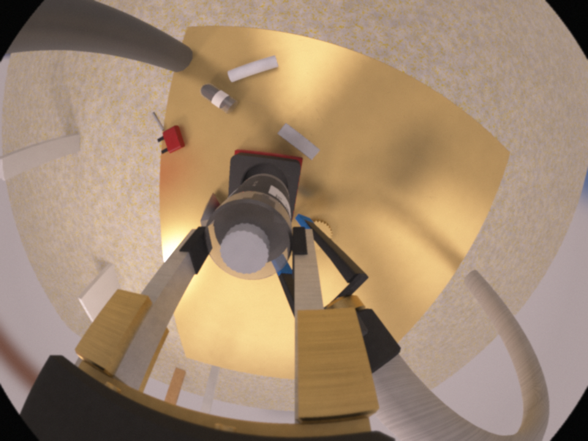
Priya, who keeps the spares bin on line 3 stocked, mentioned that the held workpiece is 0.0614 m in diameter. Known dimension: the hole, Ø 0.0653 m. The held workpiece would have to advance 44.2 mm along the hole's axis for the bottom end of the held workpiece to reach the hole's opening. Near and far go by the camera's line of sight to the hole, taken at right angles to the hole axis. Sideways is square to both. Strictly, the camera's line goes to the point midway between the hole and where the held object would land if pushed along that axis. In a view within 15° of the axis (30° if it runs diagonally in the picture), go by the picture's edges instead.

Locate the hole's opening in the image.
[264, 186]

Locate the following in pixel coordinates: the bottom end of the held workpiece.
[263, 198]

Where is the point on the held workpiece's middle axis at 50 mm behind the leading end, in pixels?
[258, 211]

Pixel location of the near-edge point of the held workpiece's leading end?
[273, 177]

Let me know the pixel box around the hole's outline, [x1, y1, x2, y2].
[241, 163, 287, 208]

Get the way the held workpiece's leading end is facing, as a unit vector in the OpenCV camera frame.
[-0.05, -0.36, 0.93]

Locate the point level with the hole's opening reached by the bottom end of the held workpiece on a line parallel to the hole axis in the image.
[268, 188]

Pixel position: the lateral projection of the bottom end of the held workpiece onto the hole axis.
[259, 197]

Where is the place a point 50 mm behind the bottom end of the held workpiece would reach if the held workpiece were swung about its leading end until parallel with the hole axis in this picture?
[256, 216]

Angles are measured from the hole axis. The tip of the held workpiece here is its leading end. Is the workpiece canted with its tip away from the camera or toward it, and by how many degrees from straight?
Tip away from the camera, 5°
